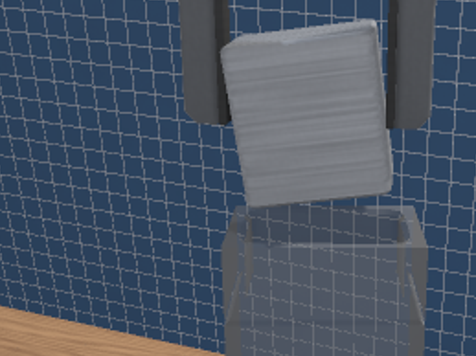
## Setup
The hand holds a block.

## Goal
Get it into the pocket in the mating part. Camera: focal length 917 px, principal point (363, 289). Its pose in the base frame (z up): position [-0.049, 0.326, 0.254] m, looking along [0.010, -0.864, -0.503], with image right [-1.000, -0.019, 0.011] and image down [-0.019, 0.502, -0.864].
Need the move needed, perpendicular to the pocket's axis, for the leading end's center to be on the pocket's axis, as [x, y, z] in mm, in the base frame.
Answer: [-0.7, 7.3, 1.3]
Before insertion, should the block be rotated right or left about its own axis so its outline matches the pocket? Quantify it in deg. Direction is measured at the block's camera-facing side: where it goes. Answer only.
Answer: 5° right
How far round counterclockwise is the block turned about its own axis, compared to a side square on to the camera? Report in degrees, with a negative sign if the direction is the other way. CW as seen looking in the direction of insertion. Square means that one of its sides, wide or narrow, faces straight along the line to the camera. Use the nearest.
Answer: -7
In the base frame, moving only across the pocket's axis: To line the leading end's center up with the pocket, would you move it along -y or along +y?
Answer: +y
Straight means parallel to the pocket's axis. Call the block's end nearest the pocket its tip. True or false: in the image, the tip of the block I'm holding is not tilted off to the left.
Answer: True
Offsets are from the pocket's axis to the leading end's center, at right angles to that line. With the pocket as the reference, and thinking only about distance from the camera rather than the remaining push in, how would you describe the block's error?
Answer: Further from the camera than the target
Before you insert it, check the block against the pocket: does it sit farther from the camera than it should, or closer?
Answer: Farther
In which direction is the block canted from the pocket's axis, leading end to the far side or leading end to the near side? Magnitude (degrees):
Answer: 2° to the far side
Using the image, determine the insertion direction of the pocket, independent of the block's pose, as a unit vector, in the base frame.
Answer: [0.00, 0.18, -0.98]
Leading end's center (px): (323, 188)
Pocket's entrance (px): (325, 225)
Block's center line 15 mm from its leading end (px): (310, 97)
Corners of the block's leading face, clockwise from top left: (264, 182), (390, 168), (388, 194), (249, 209)
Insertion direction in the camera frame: [-0.01, 0.94, 0.34]
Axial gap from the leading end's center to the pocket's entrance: 4 mm
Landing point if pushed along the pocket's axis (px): (323, 212)
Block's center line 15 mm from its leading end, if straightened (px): (323, 95)
